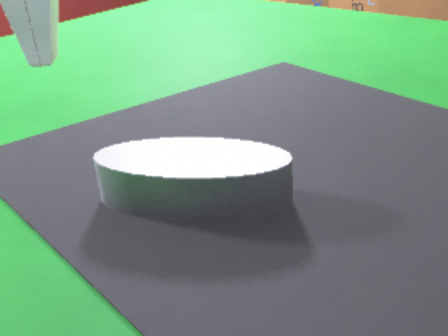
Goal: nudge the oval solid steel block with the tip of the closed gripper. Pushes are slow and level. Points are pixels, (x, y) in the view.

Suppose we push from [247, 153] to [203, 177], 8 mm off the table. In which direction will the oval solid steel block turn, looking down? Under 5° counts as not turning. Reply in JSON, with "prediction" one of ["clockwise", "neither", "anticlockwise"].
{"prediction": "neither"}
